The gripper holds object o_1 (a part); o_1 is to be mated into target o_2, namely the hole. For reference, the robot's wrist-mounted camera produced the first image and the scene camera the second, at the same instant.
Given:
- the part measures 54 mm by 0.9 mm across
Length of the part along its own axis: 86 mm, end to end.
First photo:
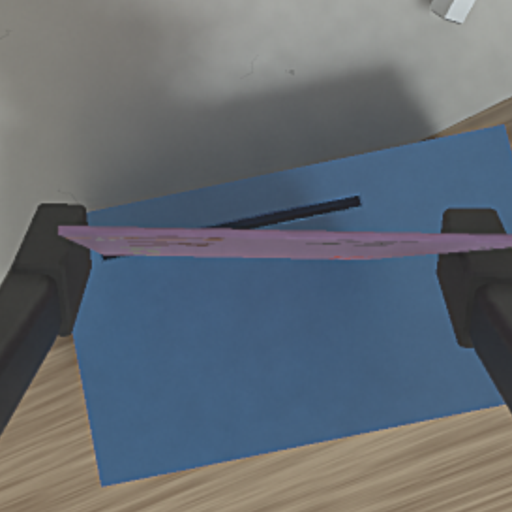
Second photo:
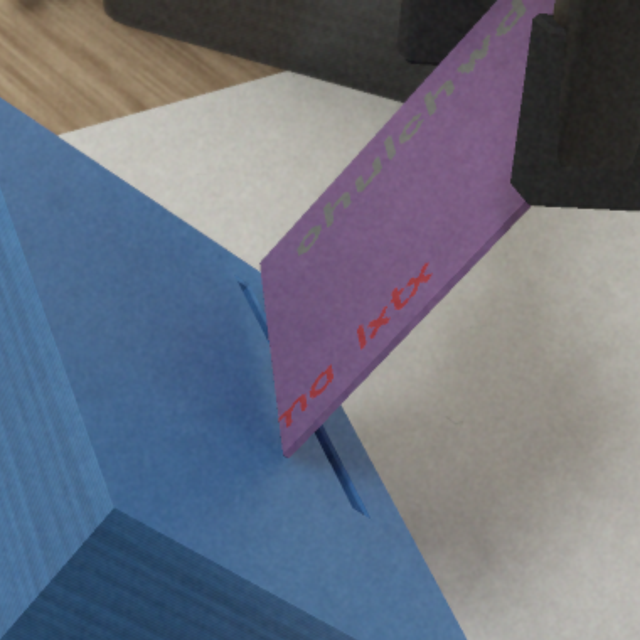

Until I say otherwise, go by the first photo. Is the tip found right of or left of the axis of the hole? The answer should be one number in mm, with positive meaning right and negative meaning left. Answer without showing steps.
0

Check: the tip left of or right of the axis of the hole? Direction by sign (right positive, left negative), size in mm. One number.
0

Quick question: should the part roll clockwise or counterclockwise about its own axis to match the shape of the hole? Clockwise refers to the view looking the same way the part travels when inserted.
Counterclockwise

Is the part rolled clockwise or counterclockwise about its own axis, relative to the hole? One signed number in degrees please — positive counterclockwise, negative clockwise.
-13

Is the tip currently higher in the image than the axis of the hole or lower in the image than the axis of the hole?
Lower

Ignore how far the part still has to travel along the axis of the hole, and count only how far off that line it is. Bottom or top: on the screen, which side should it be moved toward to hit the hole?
top

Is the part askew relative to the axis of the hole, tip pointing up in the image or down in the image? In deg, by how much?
Down, 1 degree

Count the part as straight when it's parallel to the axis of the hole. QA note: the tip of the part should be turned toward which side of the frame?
Right
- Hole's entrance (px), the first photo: (230, 227)
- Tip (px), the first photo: (233, 255)
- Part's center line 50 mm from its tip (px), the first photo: (264, 246)
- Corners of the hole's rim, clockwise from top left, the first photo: (101, 249), (358, 195), (361, 205), (103, 259)
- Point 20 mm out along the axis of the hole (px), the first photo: (233, 222)
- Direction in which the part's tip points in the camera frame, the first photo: [-0.01, 0.15, 0.99]
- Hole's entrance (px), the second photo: (297, 387)
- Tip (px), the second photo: (272, 353)
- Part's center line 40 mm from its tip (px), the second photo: (493, 115)
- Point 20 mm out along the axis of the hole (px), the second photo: (401, 269)
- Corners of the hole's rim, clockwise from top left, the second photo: (236, 277), (248, 285), (367, 515), (354, 507)
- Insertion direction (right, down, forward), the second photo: [-0.65, 0.69, 0.31]
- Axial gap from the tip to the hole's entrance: 2 mm
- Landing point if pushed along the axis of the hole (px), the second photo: (262, 363)
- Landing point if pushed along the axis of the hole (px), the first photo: (233, 255)
